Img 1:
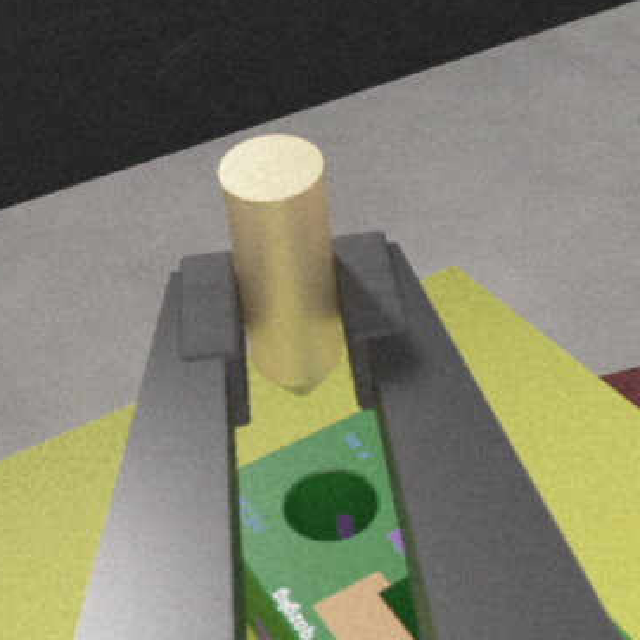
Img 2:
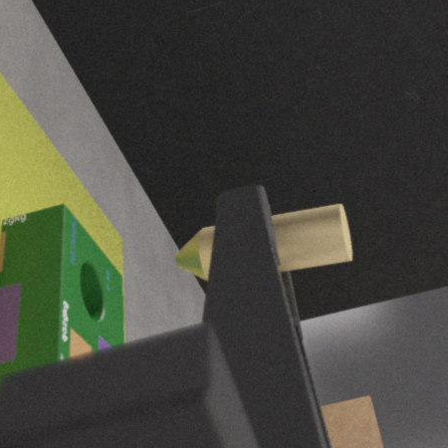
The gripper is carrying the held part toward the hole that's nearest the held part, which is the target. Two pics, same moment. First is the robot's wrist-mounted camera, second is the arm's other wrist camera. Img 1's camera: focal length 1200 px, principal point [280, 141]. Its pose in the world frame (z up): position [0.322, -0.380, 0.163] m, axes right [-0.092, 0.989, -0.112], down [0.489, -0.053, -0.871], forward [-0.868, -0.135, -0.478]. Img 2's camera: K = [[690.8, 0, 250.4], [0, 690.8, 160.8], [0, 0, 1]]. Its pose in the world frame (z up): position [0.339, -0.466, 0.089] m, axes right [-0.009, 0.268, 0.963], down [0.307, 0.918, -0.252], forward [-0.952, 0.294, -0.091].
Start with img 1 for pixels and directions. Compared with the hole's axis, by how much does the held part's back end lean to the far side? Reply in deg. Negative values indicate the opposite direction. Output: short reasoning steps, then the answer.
Tip at [302, 388]
30 mm back along its center line: [279, 229]
If it were straight, that would be at [278, 209]
The difference has a component of 18.1 px to the near side
At about 4.18 px/mm, that's 18.1 / 4.18 = 4.3 mm
Its back end leans asin(4.3 / 30) = 8° that way, so its tip points to the far side
So: -8

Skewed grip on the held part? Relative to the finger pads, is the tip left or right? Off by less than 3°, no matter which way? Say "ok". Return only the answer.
ok

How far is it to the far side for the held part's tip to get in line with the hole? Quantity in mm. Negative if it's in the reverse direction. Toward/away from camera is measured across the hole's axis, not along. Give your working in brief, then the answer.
Img 1: tip at [302, 388], hole at [331, 503]
Img 2: tip at [177, 260], hole at [93, 291]
Let g be the gap along the axis, d the offset away from img 1's camera, and s the offset to the right in img 1
s ≈ -2.0 mm
In img 1 it looks 16.0 mm out along the axis: 0.7 g + 0.71 d + 0.01 s = 16.0
In img 2 it looks 20.3 mm out along the axis: 0.94 g + 0.29 d + 0.19 s = 20.3
Solving: g = 21.6 mm, d = 1.3 mm
So: -1.3
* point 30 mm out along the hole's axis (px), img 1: [310, 344]
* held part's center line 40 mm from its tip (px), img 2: [345, 232]
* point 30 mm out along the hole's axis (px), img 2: [213, 261]
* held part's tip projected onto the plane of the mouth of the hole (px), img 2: [90, 282]
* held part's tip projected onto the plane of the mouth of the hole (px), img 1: [316, 499]

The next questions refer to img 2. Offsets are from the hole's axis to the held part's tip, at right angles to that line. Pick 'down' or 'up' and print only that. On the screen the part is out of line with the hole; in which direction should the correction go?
down

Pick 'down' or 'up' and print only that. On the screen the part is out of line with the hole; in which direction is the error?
up
